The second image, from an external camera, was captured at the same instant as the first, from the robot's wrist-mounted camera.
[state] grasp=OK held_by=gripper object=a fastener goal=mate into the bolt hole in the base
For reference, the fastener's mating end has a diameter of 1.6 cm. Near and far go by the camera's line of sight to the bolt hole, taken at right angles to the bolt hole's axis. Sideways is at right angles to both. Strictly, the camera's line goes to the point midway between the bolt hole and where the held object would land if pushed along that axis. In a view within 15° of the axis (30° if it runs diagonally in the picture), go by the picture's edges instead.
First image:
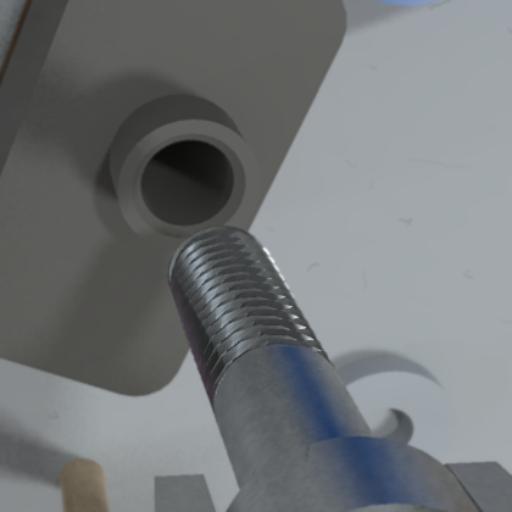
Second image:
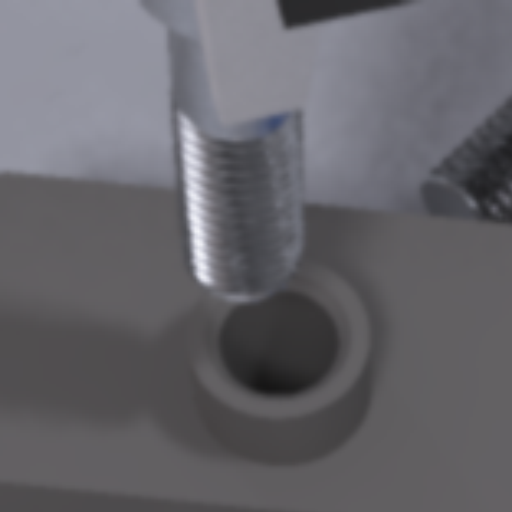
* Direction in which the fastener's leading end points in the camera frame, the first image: [-0.01, -0.35, 0.94]
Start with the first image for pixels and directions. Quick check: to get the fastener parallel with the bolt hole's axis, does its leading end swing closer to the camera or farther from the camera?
Closer
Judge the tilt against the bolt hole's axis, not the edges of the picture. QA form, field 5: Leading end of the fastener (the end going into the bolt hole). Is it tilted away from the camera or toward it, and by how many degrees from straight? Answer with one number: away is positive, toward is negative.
2°
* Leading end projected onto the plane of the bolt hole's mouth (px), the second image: (252,345)
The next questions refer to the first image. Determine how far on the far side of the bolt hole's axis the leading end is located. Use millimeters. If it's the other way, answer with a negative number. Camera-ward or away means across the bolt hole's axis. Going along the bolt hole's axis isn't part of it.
3.5
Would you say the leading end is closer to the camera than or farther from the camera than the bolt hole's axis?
Farther
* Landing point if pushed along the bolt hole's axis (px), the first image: (190,206)
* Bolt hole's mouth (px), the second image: (278,336)
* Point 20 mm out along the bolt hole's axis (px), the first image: (211,236)
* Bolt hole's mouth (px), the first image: (188,187)
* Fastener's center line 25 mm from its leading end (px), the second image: (238,140)
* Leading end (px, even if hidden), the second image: (242,251)
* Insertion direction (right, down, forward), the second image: [-0.05, 0.33, 0.94]
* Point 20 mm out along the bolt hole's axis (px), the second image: (270,259)
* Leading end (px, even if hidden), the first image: (218,270)
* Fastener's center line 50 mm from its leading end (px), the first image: (308,468)
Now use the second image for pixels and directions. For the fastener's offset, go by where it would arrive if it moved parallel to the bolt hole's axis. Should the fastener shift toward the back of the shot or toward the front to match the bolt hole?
Toward the back
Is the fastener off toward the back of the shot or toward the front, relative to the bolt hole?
Toward the front
